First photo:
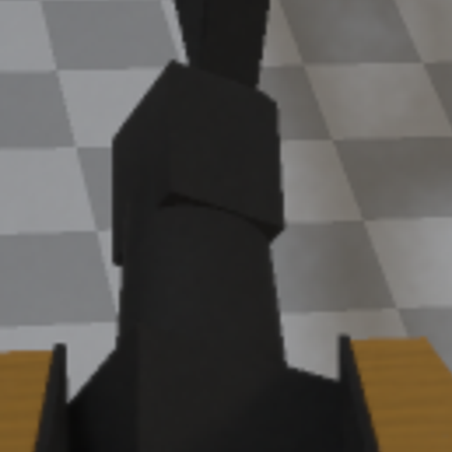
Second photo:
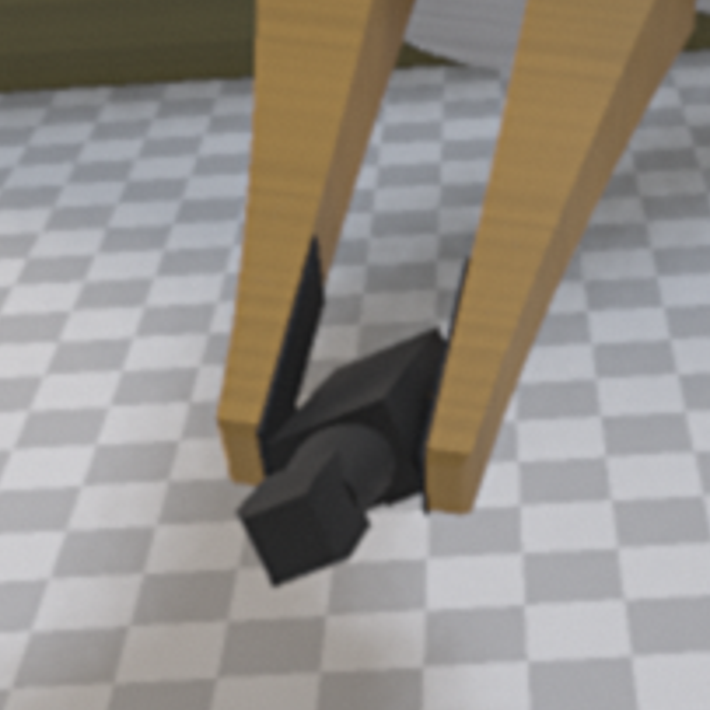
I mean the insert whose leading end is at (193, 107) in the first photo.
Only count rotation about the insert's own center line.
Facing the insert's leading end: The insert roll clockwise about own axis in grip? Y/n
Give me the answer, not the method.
No
